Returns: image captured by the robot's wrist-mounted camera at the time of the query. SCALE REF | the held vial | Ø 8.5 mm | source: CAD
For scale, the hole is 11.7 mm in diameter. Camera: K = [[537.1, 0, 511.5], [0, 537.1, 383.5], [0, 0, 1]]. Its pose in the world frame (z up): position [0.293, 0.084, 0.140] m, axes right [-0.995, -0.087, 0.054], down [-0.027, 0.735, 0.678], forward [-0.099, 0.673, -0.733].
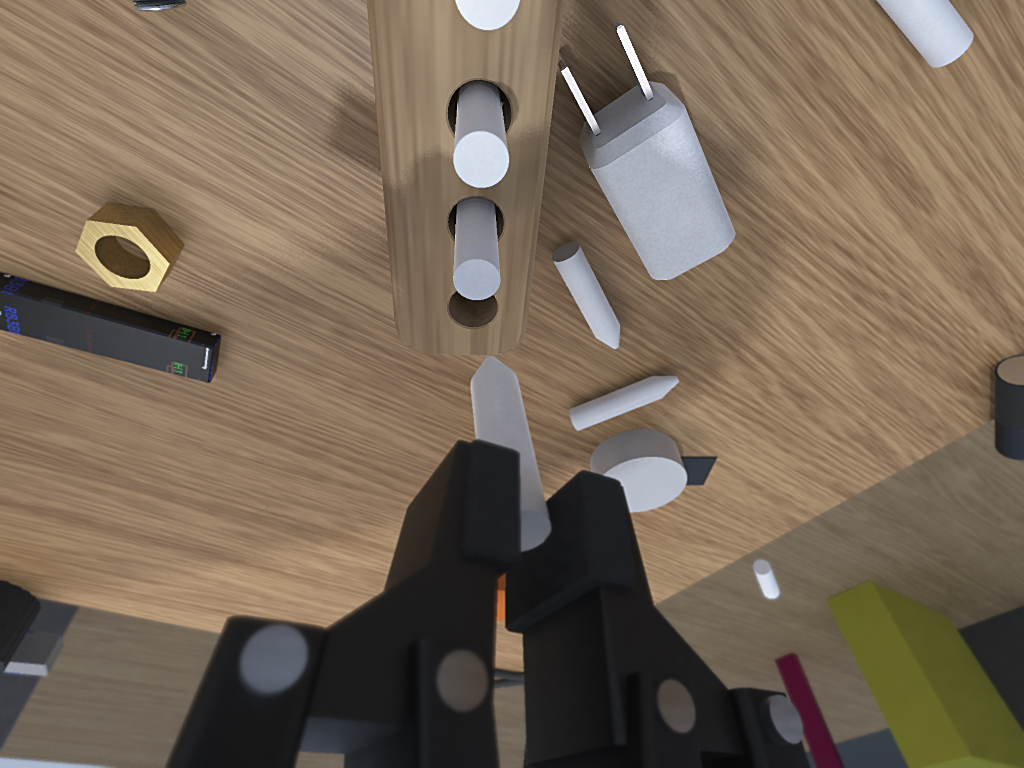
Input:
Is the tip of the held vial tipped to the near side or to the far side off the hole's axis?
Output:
Far side
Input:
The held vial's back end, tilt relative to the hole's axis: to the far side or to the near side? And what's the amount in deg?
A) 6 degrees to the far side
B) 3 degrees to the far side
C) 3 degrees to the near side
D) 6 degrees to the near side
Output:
D
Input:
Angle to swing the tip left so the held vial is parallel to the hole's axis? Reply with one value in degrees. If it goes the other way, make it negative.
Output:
-4
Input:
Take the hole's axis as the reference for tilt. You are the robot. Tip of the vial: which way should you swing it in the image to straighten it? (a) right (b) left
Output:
a
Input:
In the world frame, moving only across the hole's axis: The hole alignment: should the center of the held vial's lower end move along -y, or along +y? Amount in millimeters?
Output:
+y, 7.9 mm
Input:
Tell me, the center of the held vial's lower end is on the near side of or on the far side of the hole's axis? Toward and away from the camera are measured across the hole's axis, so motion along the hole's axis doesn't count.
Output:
Near side
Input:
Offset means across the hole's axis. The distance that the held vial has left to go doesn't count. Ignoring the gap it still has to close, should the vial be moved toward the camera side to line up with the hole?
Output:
No
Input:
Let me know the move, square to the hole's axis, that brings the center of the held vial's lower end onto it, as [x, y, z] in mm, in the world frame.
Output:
[2.9, 7.9, 0.0]
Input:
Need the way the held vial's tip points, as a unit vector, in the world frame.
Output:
[0.06, 0.11, -0.99]
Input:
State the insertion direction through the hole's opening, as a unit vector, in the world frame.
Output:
[0.00, 0.00, -1.00]
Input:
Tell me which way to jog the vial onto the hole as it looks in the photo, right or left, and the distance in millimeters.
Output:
Left, 3.4 millimeters
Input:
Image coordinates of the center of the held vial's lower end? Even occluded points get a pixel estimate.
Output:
[490, 360]
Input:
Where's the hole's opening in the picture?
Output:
[473, 308]
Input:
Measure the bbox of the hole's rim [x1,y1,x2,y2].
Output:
[448, 287, 498, 328]
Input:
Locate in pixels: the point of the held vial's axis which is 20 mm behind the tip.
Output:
[502, 430]
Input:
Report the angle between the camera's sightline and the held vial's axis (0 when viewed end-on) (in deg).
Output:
34 degrees
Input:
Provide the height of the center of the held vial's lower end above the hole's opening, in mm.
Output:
28.4 mm
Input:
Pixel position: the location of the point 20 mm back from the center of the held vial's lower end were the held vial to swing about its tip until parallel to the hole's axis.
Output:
[493, 440]
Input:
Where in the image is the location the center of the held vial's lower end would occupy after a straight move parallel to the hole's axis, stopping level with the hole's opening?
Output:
[487, 280]
